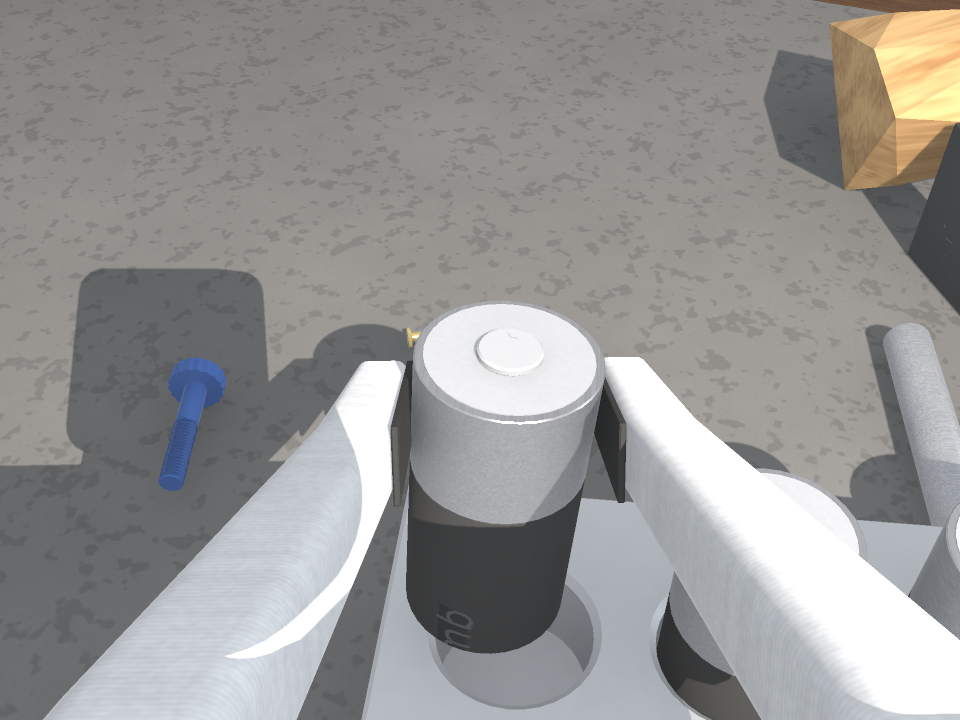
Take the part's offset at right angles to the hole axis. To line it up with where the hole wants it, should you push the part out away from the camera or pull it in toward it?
Pull in
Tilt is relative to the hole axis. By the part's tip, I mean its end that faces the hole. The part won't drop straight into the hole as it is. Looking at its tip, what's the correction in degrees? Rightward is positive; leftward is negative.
+4°
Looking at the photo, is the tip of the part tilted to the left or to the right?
To the left.
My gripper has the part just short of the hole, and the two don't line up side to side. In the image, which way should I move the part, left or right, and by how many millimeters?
Right, 5.3 mm
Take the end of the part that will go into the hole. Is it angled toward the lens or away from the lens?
Toward the lens
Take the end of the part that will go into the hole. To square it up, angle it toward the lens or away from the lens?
Away from the lens
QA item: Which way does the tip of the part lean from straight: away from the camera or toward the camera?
The tip leans 3° toward the camera.
